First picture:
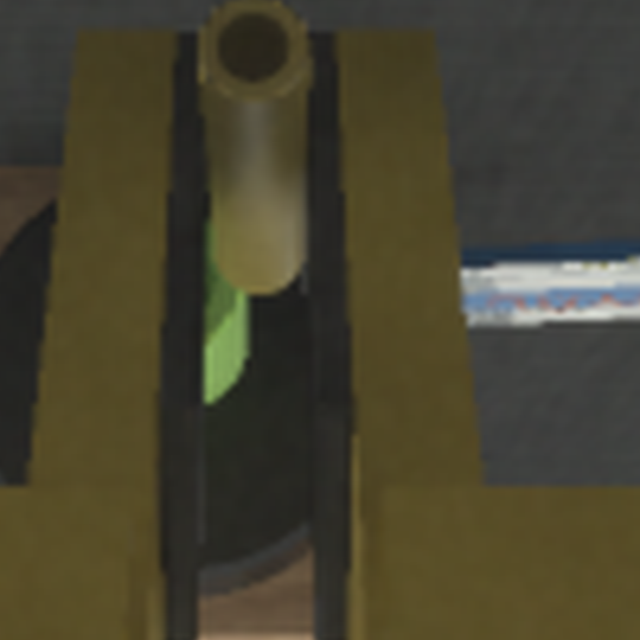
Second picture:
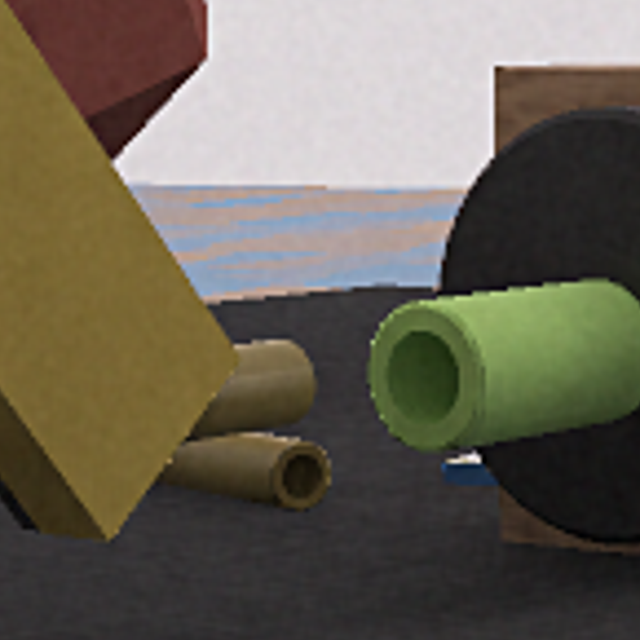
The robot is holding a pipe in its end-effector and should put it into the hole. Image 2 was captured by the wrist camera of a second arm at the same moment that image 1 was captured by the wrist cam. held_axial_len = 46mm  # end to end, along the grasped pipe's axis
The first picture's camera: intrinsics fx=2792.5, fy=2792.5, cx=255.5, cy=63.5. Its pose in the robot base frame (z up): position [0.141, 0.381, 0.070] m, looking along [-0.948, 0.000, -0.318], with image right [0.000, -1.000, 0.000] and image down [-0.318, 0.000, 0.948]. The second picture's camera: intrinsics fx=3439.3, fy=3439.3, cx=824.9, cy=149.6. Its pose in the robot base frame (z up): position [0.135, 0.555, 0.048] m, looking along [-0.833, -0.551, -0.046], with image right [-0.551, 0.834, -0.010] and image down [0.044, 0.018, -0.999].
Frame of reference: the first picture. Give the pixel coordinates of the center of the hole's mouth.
(169, 277)
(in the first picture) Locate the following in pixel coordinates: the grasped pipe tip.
(259, 251)
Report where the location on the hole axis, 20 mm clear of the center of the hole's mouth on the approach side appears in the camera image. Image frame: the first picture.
(160, 206)
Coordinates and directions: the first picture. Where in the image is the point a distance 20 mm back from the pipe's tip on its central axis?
(257, 174)
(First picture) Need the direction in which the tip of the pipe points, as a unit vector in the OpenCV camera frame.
[0.01, 0.32, 0.95]
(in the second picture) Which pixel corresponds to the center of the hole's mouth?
(422, 377)
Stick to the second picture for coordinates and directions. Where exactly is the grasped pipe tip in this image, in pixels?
(282, 382)
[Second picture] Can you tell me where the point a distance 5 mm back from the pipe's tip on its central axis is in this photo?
(236, 389)
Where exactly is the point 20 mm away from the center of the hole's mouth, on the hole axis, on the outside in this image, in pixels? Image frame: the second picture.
(238, 405)
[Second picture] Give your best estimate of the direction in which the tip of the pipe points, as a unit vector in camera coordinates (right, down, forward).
[0.54, -0.04, 0.84]
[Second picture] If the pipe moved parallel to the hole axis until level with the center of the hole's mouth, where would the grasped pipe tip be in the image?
(354, 372)
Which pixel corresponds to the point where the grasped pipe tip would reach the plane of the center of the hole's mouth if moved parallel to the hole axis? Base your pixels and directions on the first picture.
(259, 278)
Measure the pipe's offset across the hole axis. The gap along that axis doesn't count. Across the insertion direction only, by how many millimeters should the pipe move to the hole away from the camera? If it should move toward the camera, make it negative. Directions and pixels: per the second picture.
-7 mm
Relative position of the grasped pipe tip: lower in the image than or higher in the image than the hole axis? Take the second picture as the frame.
Higher
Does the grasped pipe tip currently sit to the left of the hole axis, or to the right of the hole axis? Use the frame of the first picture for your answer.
Right
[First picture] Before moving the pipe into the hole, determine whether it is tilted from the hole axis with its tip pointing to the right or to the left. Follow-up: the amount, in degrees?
0 degrees
